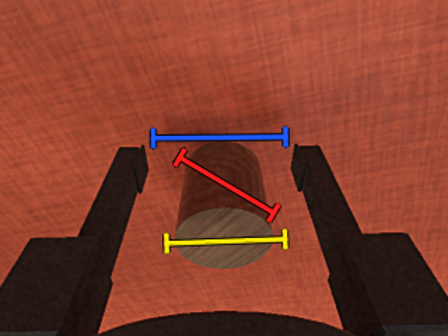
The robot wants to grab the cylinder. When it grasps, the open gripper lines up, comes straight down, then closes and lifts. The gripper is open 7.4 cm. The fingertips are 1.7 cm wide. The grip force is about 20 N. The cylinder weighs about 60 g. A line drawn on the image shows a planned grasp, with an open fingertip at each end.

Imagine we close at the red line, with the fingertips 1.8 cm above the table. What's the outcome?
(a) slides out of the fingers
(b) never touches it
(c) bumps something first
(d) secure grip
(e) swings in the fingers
d
